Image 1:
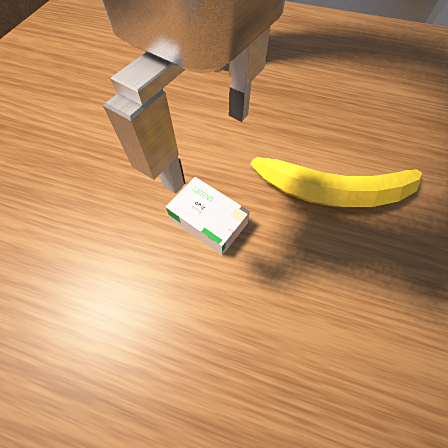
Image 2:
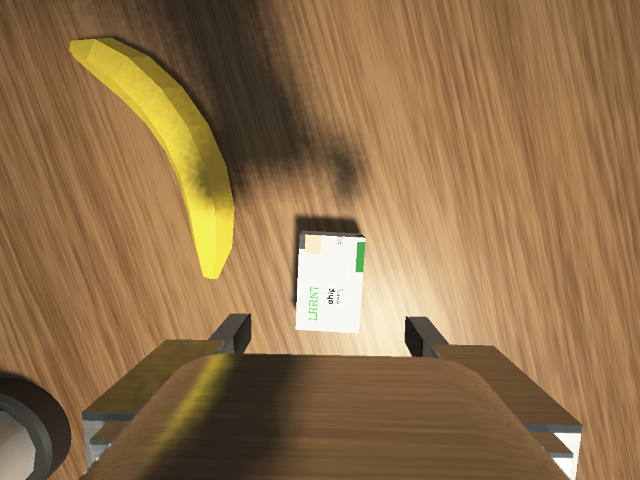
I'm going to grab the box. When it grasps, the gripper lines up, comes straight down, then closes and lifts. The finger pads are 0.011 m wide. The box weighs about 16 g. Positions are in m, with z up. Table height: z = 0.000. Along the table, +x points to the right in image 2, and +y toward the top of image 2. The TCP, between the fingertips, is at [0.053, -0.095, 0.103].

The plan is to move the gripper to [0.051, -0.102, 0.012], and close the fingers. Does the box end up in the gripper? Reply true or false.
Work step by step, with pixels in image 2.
Open fingertips: [281, 280] and [369, 282]
Their height above the table: 0.012 m
Way in: clear.
The fingers overlap it by 0.012 m from their tips.
Width at the pads: 0.042 m
Once gripped, the pads press on it head-on.
Weight: about 16 g
Center of mass: [329, 280], 0.001 m horizontally from the middle of where it's gripped
The pads can hold that.
Answer: true

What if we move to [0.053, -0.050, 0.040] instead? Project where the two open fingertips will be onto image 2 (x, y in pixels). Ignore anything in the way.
[277, 205] and [382, 206]

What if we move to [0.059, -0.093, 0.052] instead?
[285, 284] and [394, 286]

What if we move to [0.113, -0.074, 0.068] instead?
[389, 257] and [514, 258]

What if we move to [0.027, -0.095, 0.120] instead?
[164, 345] and [340, 349]

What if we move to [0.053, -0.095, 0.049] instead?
[274, 287] and [381, 288]

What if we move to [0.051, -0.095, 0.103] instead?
[247, 326] and [400, 328]

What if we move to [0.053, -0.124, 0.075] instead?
[267, 358] and [388, 360]

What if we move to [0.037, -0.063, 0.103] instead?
[207, 245] and [365, 247]
